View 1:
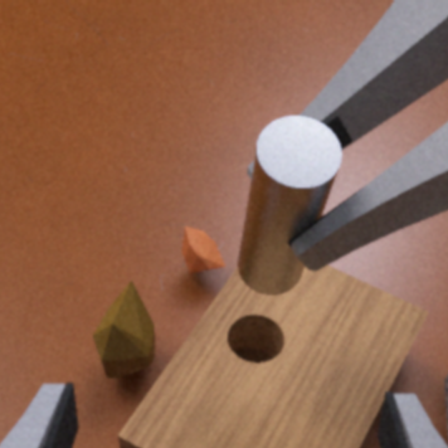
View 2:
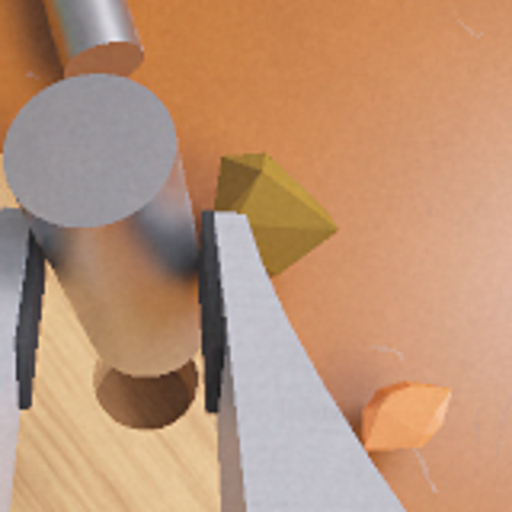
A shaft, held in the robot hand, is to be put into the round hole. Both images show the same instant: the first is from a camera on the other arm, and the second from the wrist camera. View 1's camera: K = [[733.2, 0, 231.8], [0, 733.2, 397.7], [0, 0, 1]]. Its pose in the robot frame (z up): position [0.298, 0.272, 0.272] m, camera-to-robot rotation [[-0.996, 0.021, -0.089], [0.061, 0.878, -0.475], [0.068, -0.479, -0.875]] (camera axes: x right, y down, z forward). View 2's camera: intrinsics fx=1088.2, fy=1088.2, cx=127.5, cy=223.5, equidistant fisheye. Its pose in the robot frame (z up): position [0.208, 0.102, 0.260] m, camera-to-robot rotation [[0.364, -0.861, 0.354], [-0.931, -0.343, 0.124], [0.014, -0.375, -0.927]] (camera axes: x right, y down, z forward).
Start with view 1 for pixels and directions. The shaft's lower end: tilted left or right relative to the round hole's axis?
left
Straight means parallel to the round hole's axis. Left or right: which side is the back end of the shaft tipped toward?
Right
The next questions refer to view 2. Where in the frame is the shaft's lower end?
[148, 316]
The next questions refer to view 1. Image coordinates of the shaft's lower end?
[270, 265]
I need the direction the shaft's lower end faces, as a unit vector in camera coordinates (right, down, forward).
[-0.08, 0.32, 0.94]
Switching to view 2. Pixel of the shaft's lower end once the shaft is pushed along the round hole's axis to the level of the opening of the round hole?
[141, 378]
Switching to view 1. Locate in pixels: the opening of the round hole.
[256, 338]
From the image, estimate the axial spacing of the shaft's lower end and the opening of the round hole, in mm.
45.8 mm
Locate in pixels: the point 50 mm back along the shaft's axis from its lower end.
[293, 175]
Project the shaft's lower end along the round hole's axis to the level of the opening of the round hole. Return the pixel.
[256, 340]
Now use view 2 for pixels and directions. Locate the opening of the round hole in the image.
[145, 379]
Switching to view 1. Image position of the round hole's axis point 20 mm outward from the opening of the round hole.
[261, 308]
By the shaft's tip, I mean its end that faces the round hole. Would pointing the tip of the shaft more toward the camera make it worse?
No
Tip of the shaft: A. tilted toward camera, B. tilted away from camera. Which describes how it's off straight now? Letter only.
B
